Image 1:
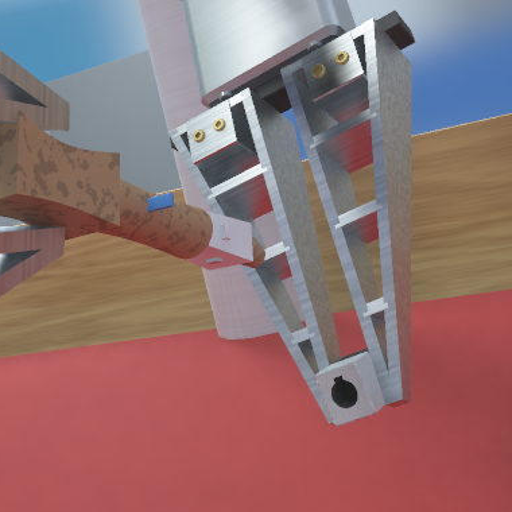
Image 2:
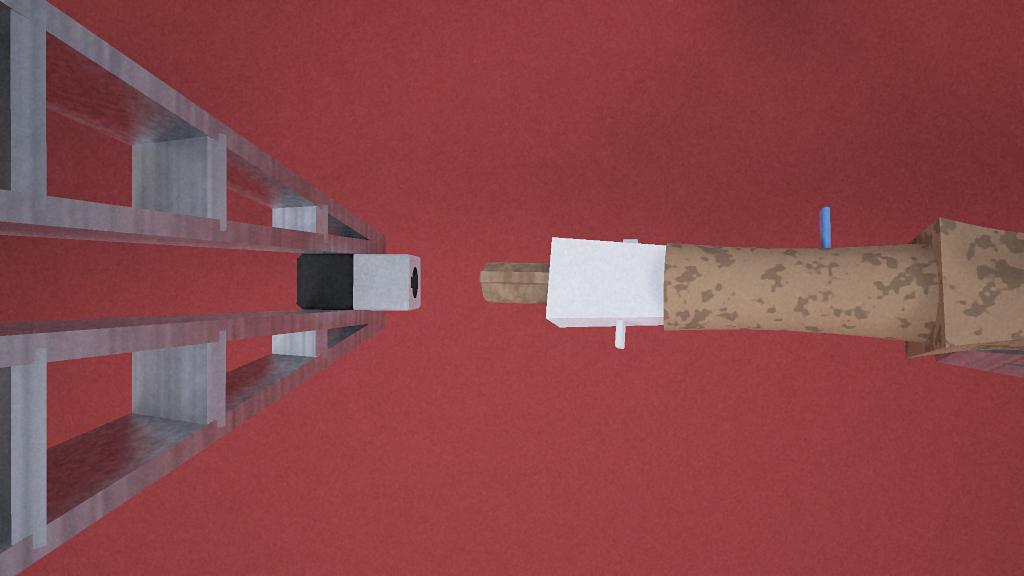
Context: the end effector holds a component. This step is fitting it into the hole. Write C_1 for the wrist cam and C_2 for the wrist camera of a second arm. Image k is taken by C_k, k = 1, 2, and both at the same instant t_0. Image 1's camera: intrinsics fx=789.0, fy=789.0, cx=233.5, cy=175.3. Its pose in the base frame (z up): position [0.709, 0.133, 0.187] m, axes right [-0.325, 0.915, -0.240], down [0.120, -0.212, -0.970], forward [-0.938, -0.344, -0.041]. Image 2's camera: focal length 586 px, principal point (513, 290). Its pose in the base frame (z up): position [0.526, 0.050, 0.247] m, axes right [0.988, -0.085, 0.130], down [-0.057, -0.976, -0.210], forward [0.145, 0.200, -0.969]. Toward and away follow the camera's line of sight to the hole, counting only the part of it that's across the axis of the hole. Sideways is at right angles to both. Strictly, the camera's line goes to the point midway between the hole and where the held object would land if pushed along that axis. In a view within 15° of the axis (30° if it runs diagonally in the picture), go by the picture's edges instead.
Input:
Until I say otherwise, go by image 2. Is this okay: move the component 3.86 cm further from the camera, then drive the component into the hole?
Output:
Not yet. Tilt the component's rear end 17° further from the camera, pivoting on its leading end. Roll it 12° anticlockwise, as seen from its rear end. Then make that move, and guide it straight in.
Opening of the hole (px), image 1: (344, 394)
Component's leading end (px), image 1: (254, 255)
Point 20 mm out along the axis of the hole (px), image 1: (315, 415)
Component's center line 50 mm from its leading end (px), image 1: (113, 206)
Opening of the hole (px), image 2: (415, 282)
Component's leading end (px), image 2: (488, 282)
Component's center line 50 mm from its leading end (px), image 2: (859, 291)
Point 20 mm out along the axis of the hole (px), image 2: (506, 283)
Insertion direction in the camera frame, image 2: [-1.00, -0.01, 0.02]
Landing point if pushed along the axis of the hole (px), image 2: (367, 281)
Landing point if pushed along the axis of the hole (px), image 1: (285, 249)
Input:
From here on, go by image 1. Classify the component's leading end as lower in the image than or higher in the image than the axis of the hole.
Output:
Higher
